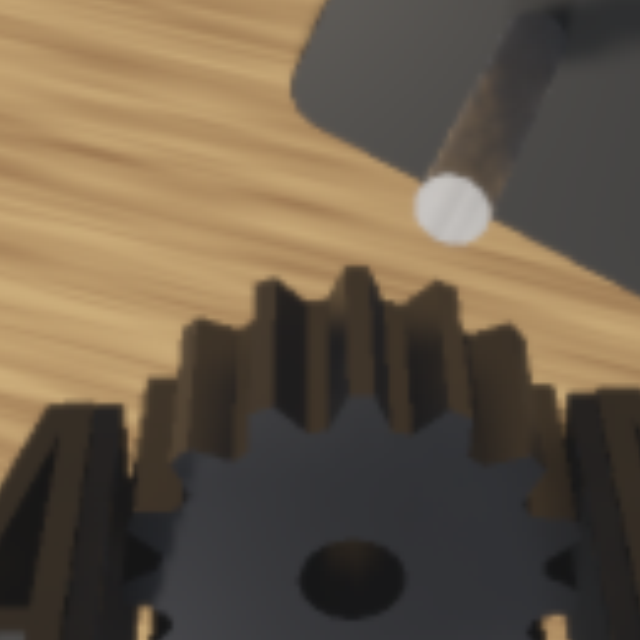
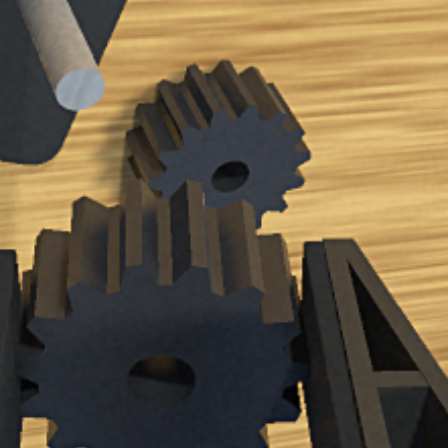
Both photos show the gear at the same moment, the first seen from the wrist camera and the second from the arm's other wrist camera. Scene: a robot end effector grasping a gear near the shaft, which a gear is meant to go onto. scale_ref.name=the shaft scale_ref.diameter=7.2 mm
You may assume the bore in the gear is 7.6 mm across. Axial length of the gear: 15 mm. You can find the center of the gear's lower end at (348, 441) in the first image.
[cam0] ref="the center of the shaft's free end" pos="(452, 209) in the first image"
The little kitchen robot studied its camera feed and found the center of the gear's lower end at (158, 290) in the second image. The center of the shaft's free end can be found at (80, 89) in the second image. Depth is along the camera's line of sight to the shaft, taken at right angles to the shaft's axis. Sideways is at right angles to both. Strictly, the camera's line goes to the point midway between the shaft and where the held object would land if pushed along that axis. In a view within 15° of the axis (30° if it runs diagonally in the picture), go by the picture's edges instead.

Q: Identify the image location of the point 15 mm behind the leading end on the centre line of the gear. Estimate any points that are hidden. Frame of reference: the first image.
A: (352, 576)

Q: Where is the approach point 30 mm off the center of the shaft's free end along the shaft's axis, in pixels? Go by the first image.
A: (373, 372)

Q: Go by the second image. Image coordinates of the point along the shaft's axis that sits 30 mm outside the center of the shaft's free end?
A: (139, 224)

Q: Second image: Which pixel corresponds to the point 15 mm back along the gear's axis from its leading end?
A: (161, 378)

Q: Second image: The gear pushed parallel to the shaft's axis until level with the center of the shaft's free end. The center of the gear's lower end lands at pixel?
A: (74, 94)

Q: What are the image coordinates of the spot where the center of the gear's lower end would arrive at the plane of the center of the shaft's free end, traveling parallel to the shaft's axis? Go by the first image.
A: (461, 205)

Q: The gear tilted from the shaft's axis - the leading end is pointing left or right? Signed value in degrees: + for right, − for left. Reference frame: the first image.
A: -16.8

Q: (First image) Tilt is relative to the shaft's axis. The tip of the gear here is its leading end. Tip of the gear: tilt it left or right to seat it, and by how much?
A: Right by 16.8°

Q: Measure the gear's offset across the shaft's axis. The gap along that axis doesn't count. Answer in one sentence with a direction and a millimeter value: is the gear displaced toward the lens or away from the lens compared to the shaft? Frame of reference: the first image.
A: It is displaced 0.9 mm toward the lens.

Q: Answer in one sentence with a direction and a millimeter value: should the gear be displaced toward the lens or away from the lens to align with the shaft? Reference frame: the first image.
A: It should be displaced 0.9 mm away from the lens.

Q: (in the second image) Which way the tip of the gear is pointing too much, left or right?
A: It points too much to the right.
